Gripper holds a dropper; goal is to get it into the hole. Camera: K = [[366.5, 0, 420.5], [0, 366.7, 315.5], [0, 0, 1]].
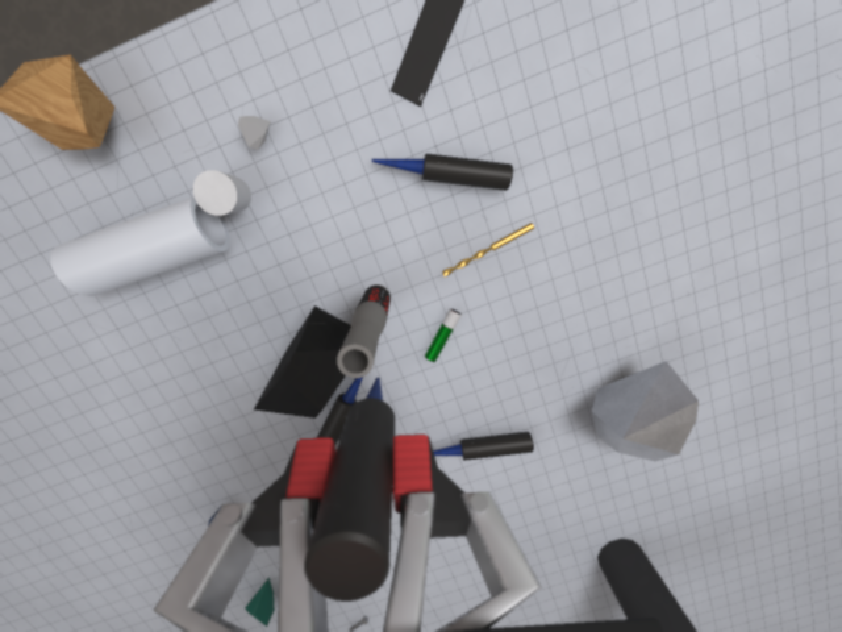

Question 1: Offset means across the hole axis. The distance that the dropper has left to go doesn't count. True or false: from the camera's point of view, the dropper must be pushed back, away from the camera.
False
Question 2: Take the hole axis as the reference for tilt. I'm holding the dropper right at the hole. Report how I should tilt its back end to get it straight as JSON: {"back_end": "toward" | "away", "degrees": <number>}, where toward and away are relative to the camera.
{"back_end": "away", "degrees": 2.6}
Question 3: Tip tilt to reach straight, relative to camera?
2.6° toward the camera.
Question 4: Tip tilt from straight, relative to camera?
2.6° away from the camera.
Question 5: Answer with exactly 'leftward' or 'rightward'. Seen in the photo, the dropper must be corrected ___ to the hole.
leftward
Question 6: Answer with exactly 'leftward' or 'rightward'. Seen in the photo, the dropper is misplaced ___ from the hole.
rightward
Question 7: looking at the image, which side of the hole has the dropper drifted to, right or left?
right
